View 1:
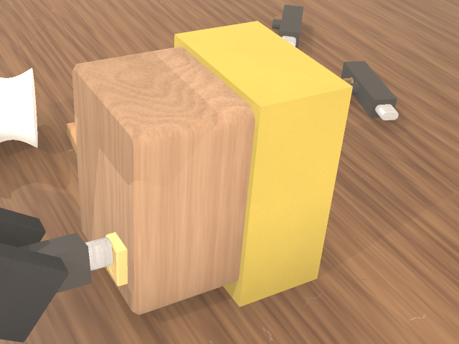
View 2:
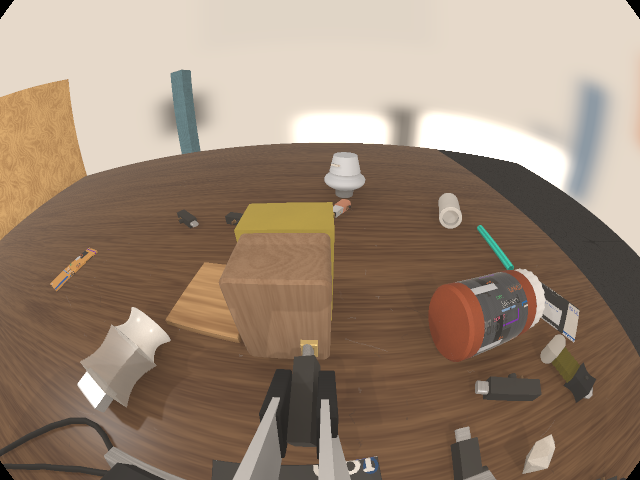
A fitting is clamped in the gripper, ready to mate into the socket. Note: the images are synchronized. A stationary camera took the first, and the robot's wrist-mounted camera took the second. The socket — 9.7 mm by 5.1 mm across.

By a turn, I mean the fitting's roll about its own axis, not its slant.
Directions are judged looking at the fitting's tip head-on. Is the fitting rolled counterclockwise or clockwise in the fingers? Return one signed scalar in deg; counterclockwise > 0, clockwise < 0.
-13

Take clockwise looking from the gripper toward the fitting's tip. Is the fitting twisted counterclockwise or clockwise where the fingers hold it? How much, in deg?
Counterclockwise, 13°

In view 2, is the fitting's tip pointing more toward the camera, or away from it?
Away
